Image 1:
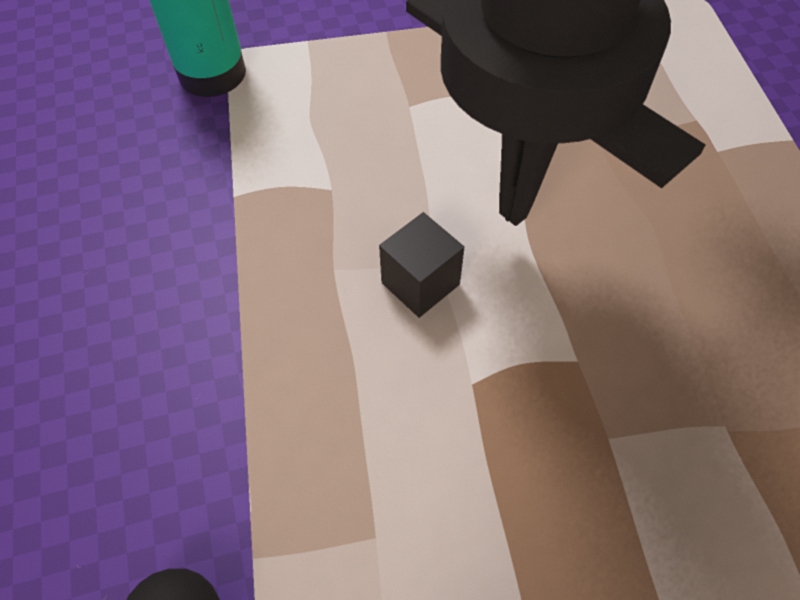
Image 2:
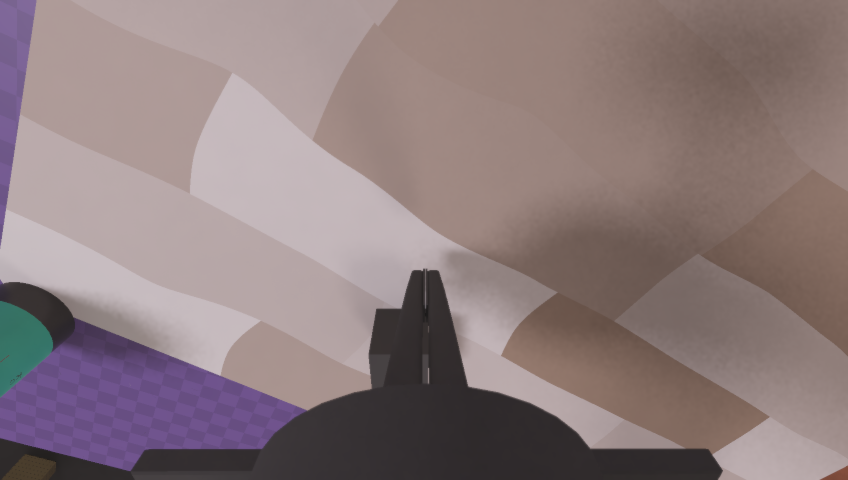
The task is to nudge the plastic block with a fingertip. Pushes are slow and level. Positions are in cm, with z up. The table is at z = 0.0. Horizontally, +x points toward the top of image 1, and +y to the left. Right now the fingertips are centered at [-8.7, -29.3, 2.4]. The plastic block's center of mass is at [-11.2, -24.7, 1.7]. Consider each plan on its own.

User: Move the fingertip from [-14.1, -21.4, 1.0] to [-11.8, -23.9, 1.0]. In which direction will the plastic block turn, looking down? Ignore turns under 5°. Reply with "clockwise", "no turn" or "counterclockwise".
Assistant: no turn

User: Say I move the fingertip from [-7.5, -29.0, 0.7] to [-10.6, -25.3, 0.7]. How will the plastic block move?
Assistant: It slides along with almost no turn.

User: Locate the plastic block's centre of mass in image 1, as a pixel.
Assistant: [421, 265]

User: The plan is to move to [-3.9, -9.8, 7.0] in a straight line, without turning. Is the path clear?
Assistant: Yes

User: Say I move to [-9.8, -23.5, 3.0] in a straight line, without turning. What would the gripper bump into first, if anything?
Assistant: The plastic block

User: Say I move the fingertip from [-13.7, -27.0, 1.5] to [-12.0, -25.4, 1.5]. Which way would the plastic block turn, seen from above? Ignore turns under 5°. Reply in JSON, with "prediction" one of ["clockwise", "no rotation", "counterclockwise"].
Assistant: {"prediction": "no rotation"}

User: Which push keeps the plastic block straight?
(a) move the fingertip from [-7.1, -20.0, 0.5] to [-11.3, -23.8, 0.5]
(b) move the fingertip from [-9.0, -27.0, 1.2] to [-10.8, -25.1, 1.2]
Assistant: (b)

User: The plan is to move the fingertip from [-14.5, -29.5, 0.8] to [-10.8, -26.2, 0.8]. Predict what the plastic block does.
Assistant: It slides, and turns counterclockwise by about 30° (seen from above).

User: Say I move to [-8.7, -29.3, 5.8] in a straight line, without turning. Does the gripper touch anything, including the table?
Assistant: No

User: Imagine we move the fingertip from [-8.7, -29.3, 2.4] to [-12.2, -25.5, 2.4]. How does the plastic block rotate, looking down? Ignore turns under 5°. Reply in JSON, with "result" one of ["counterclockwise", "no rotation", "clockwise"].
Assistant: {"result": "clockwise"}

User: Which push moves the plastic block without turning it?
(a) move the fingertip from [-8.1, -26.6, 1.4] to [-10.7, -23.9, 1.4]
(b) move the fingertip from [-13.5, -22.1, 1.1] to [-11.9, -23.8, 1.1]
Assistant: (b)

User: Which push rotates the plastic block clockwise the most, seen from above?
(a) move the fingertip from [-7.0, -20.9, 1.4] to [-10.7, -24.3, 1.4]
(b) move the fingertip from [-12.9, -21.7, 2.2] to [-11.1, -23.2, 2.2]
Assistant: (b)

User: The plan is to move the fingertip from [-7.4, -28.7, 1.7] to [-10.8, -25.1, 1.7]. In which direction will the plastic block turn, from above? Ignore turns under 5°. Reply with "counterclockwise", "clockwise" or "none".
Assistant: none
